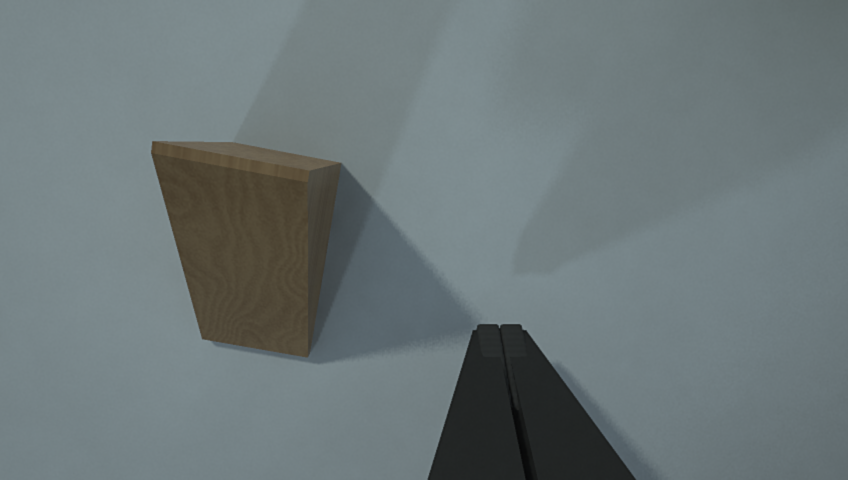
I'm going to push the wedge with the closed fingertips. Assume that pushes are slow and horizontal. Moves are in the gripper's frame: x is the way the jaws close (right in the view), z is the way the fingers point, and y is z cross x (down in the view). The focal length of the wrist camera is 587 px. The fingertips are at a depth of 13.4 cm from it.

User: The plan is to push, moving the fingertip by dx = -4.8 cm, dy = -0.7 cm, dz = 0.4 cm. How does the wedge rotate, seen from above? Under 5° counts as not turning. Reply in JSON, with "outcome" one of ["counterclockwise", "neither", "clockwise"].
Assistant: {"outcome": "clockwise"}

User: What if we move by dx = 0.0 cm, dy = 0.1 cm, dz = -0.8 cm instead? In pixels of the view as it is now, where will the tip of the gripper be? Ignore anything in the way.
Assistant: (501, 364)
